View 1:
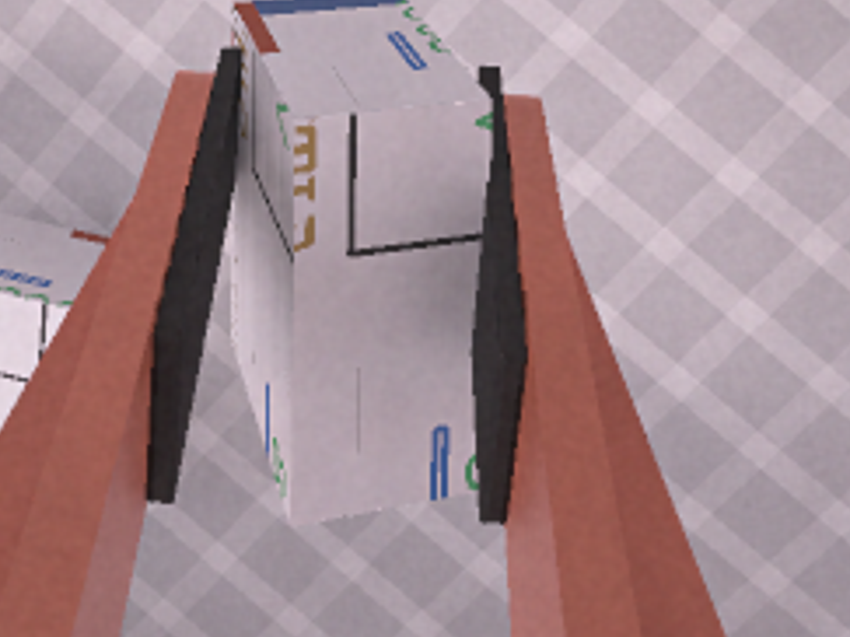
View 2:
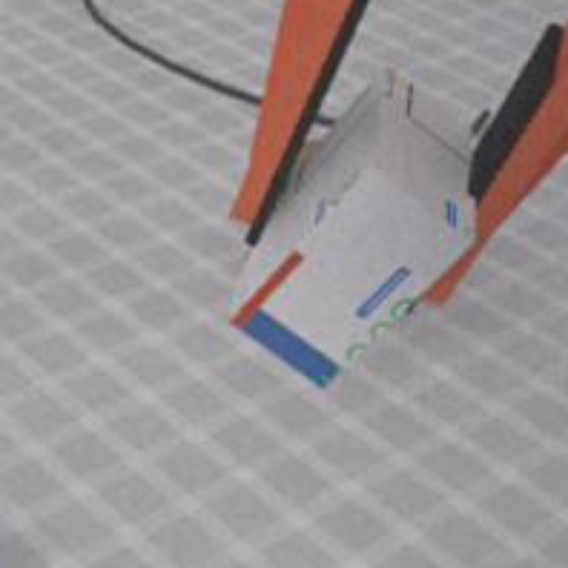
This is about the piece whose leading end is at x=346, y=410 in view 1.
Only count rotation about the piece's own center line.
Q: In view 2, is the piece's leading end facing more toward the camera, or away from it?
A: toward
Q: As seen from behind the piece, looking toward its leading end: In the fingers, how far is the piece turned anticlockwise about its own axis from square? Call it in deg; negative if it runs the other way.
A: 16
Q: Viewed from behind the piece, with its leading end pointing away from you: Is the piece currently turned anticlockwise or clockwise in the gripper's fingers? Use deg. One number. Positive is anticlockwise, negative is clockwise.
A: 16
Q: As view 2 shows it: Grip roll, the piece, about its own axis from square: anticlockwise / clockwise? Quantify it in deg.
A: clockwise, 16°
